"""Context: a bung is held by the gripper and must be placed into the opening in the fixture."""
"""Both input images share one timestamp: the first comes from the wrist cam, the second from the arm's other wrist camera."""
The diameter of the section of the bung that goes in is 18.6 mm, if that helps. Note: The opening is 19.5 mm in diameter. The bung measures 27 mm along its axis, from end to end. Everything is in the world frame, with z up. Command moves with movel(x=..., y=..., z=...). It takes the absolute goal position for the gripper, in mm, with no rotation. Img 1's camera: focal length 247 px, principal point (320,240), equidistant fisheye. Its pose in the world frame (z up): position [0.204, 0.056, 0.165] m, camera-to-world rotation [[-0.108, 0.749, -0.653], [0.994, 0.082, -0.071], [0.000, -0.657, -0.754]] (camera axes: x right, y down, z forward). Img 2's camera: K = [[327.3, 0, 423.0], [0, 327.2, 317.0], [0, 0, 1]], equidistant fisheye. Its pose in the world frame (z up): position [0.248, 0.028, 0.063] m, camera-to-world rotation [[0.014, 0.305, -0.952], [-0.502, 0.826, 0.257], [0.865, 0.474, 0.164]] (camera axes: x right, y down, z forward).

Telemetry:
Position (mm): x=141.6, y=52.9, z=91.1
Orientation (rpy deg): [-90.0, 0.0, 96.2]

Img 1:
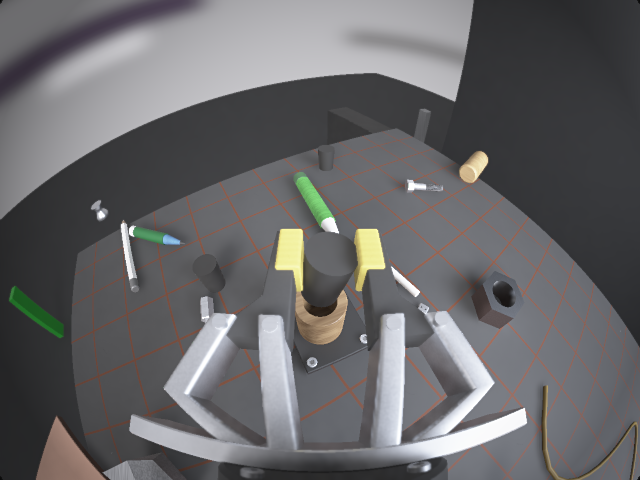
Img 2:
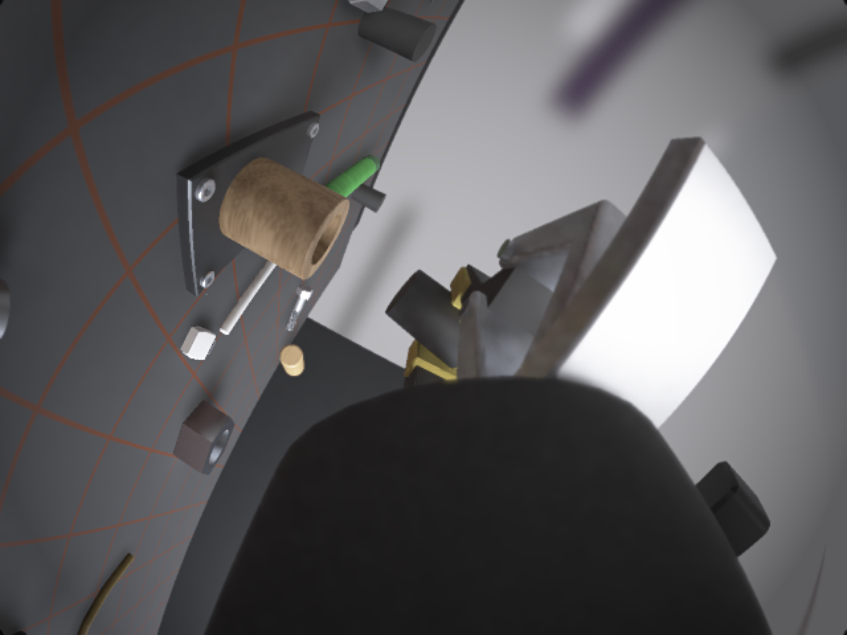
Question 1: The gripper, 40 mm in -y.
movel(x=141.6, y=12.9, z=91.1)
